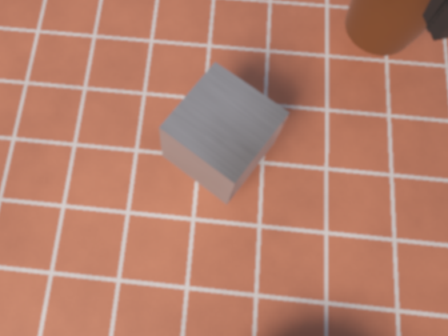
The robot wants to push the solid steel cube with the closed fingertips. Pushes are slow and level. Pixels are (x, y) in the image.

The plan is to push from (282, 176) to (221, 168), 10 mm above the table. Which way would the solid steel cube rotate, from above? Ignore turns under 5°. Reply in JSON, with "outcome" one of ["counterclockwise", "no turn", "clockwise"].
{"outcome": "clockwise"}
